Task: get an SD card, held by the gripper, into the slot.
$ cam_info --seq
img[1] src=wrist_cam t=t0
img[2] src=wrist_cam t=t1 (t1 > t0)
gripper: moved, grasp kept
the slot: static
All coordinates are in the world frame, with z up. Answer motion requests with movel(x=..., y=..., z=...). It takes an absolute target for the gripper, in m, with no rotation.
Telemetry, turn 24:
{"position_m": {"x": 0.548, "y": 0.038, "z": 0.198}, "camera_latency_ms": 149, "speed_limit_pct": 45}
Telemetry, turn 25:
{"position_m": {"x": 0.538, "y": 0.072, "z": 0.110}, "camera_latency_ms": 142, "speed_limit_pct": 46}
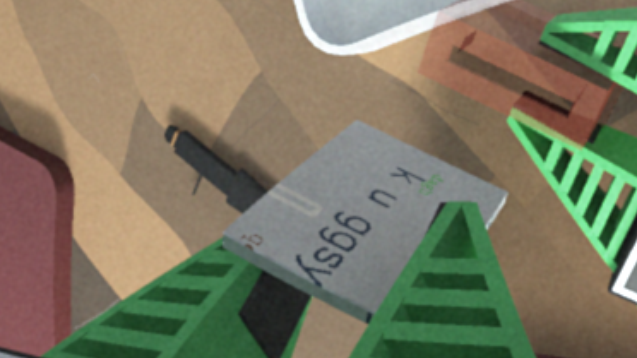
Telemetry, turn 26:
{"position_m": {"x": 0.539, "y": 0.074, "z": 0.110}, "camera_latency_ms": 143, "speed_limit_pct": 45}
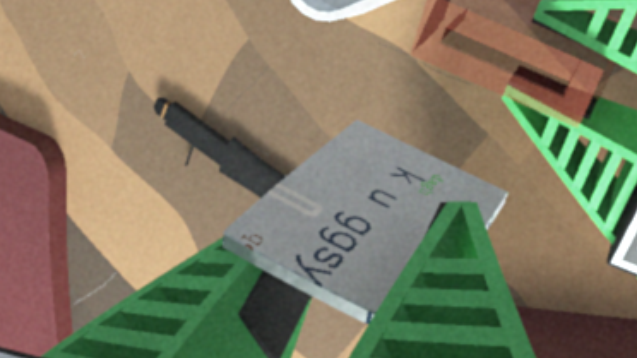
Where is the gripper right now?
{"x": 0.539, "y": 0.074, "z": 0.110}
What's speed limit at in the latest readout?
45%
